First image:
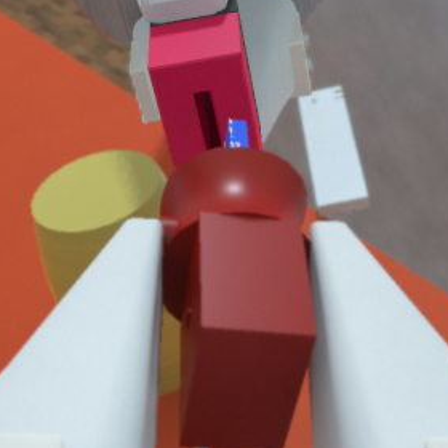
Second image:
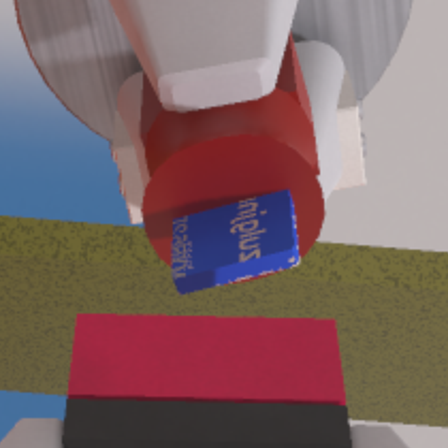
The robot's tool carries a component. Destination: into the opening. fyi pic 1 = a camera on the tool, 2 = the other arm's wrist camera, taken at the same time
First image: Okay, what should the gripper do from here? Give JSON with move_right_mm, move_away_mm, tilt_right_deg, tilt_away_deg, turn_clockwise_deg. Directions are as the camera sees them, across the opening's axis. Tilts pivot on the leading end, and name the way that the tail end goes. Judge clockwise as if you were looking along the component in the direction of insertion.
{"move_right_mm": -3.5, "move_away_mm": 4.7, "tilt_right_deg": 0, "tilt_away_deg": 0, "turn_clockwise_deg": -19}

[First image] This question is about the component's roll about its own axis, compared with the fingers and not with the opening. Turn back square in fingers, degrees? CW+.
-7°

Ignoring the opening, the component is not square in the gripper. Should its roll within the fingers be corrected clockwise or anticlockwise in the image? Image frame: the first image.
Anticlockwise
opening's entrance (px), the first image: (210, 131)
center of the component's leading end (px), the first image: (230, 158)
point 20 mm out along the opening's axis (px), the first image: (212, 194)
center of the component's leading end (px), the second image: (235, 272)
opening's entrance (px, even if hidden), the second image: (203, 369)
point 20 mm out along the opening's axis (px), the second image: (203, 278)
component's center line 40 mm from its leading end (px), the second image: (229, 126)
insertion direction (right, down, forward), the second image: [-0.02, 0.65, -0.76]
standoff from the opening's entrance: 15.8 mm
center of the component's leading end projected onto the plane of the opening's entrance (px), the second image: (238, 344)
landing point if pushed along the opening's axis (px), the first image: (227, 109)

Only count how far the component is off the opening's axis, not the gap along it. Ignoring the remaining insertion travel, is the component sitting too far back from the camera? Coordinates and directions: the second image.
No.

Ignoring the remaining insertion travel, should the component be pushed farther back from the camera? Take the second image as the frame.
Yes.
